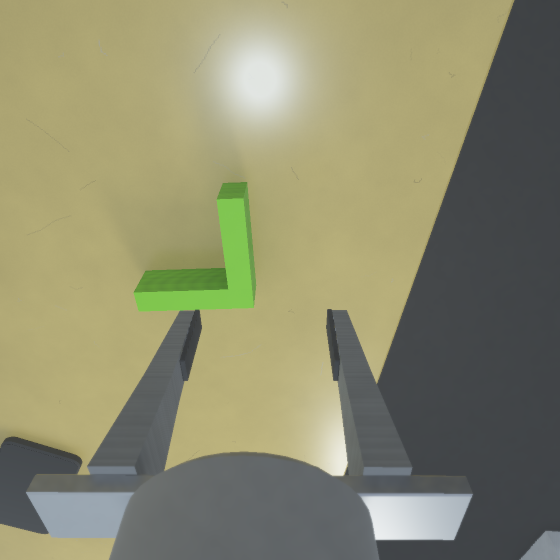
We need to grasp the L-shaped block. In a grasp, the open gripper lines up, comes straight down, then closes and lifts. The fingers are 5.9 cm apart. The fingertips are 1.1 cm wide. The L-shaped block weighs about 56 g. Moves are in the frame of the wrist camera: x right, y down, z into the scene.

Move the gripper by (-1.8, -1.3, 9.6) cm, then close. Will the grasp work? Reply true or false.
false

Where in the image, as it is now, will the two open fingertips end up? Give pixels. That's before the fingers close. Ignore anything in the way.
(201, 287) and (285, 287)
